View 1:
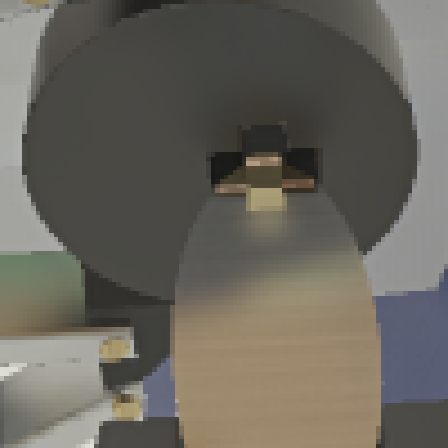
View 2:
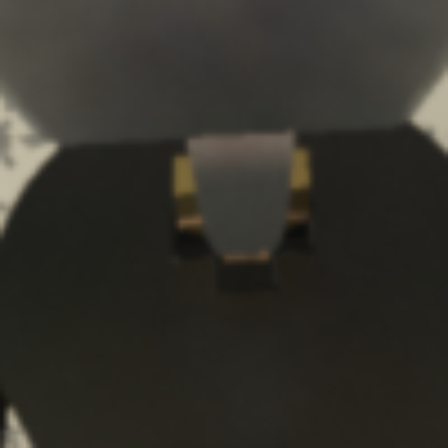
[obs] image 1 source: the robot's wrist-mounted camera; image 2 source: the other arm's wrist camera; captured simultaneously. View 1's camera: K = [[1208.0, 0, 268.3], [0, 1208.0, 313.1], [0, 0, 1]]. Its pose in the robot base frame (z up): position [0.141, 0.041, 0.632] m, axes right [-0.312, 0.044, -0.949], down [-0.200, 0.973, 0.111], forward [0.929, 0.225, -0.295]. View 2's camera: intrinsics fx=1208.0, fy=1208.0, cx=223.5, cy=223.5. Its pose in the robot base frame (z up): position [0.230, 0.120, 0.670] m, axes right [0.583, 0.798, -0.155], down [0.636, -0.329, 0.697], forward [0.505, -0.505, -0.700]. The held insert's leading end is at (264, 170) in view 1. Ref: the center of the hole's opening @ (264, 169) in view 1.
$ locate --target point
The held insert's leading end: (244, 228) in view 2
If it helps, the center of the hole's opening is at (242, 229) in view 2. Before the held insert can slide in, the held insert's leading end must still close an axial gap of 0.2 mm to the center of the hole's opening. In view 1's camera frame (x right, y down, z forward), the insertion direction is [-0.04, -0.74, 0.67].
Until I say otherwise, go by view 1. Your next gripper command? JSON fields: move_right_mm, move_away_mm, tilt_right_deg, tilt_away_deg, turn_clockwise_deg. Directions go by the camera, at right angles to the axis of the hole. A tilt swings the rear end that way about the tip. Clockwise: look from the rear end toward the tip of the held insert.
{"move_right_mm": 0.0, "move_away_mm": -0.1, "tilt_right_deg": 0, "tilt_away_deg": 0, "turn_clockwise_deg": 0}
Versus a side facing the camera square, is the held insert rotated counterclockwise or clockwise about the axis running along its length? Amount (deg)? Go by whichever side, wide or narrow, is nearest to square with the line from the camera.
0°
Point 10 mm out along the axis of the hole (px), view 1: (267, 220)
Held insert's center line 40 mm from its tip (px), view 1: (279, 409)
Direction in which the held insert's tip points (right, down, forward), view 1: [-0.05, -0.74, 0.67]
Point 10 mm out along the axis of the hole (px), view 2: (239, 175)
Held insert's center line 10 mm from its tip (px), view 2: (241, 174)
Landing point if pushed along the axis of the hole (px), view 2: (244, 229)
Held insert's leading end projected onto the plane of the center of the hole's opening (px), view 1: (264, 170)
